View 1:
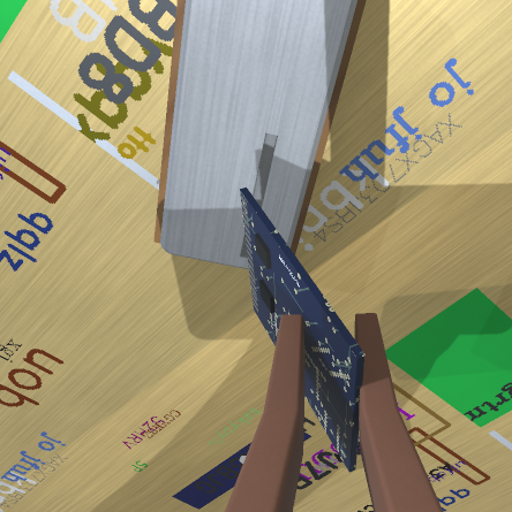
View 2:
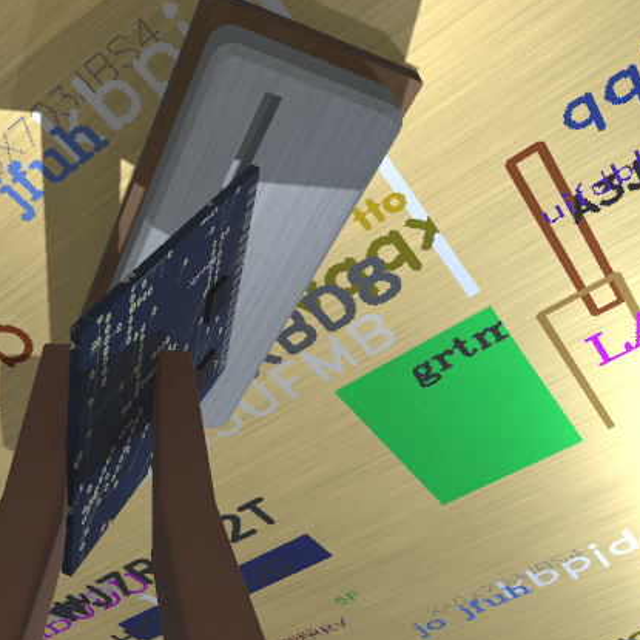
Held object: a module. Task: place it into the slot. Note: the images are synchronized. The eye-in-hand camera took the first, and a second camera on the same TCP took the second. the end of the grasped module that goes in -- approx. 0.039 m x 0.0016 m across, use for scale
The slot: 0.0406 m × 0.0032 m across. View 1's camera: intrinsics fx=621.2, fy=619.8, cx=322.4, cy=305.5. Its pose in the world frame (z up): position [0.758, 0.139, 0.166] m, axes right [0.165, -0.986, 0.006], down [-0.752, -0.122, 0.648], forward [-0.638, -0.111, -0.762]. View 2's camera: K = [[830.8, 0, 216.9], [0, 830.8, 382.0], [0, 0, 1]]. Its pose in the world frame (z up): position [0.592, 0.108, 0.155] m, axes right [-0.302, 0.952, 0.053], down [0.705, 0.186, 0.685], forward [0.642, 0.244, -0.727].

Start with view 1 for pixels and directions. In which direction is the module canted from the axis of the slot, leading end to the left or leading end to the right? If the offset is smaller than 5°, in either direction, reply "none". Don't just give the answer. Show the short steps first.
Leading end at (250, 253)
50 mm back along its center line: (345, 403)
If it were straight, that would be at (227, 410)
The difference has a component of 118.4 px to the right
At about 5.23 px/mm, that's 118.4 / 5.23 = 22.6 mm
Its rear end leans asin(22.6 / 50) = 27° that way, so its leading end points to the left
Answer: Left
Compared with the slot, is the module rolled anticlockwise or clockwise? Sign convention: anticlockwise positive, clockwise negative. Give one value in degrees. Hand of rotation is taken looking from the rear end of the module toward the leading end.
16
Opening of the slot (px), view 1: (257, 200)
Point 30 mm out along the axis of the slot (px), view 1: (248, 264)
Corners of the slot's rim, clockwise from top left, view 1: (265, 132), (277, 135), (250, 258), (239, 256)
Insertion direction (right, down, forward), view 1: [-0.01, -0.65, 0.76]
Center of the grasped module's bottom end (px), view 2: (237, 275)
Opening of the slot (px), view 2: (228, 190)
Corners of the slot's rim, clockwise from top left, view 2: (265, 91), (282, 97), (197, 274), (183, 270)
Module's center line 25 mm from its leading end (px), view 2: (174, 346)
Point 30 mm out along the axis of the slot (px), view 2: (240, 285)
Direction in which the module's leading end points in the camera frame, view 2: [0.38, -0.52, 0.77]
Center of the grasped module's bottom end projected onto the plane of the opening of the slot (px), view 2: (227, 193)
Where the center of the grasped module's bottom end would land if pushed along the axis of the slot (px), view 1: (257, 198)
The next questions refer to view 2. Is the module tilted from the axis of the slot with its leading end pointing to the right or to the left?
Right
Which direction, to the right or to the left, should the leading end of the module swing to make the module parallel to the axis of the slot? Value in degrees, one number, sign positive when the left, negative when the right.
24
